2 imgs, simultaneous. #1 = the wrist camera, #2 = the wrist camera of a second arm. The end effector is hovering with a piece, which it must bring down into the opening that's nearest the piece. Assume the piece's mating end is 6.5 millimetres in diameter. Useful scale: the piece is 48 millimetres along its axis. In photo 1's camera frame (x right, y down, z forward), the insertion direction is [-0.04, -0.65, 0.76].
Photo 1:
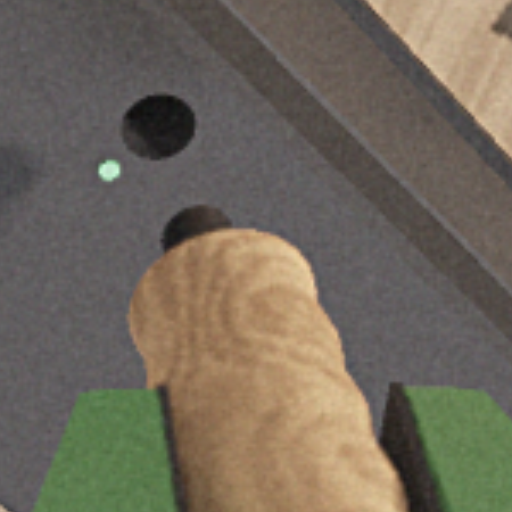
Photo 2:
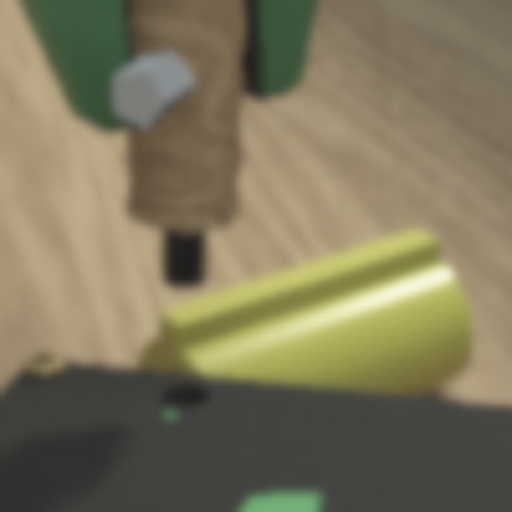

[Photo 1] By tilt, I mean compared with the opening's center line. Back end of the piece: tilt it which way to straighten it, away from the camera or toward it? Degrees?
Toward the camera, 3°
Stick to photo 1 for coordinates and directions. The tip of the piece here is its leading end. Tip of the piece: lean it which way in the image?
Right
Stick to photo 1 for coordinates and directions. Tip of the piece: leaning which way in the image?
Left
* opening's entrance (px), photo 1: (158, 127)
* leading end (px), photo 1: (196, 233)
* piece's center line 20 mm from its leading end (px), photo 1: (247, 381)
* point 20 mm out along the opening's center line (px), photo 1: (183, 244)
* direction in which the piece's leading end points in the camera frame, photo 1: [-0.12, -0.67, 0.73]
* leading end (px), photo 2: (183, 280)
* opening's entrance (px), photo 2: (185, 396)
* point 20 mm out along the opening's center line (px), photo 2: (173, 271)
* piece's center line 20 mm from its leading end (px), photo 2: (184, 143)
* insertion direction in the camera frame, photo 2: [0.00, 0.84, 0.53]
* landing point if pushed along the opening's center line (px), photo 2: (193, 394)
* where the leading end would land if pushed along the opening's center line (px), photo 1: (172, 127)
